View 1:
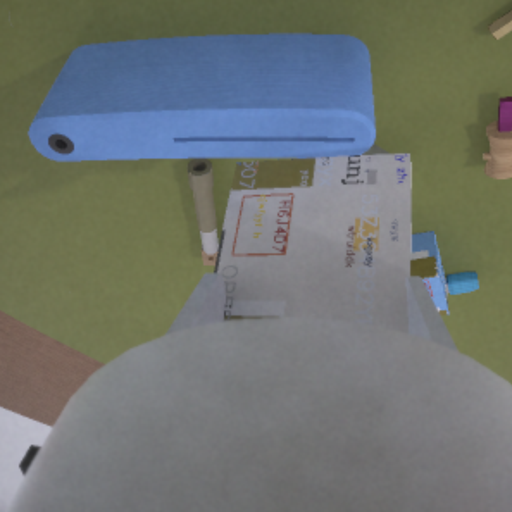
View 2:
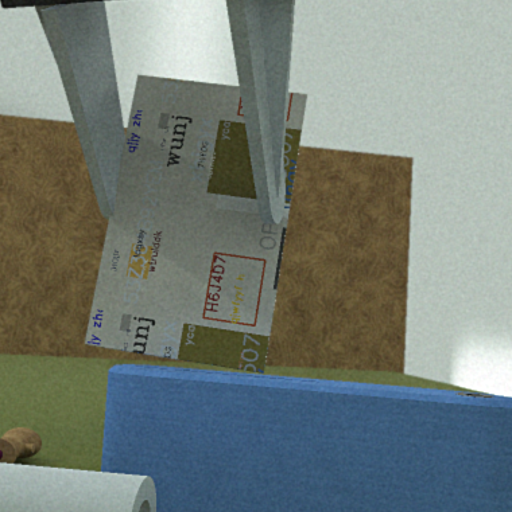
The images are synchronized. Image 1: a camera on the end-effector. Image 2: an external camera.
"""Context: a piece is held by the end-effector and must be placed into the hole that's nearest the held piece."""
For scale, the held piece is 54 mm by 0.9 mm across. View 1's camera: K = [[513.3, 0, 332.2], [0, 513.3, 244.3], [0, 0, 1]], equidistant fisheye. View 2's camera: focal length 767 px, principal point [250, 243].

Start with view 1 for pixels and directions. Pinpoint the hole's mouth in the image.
[261, 139]

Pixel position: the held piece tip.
[320, 157]

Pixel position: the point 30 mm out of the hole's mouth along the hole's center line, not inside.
[251, 219]

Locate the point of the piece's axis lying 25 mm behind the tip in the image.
[312, 229]

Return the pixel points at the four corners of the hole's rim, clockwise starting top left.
[174, 137], [352, 138], [351, 142], [175, 142]

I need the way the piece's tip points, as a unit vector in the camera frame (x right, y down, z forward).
[0.08, -0.88, 0.47]

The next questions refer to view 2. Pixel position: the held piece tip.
[173, 358]

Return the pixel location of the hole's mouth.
[223, 373]

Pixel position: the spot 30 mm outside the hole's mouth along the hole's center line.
[229, 266]

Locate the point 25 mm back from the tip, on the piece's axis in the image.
[187, 275]

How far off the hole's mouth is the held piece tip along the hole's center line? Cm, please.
0.26 cm

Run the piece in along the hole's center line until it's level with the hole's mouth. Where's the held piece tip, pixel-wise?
[172, 367]

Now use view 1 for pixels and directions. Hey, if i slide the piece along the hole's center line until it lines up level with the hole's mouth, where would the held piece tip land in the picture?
[320, 151]

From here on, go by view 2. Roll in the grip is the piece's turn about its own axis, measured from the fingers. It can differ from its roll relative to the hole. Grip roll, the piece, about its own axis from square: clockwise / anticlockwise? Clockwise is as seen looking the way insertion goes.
Anticlockwise

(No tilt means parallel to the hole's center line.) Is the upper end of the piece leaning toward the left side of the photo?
No

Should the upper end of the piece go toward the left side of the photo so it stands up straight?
Yes

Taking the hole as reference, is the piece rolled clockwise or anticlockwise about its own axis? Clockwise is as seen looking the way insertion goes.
Anticlockwise

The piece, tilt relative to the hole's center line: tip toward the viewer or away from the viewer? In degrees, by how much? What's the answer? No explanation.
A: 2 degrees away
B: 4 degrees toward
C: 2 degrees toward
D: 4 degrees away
B

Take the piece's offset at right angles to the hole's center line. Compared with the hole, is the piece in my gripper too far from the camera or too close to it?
It's too far from the camera.
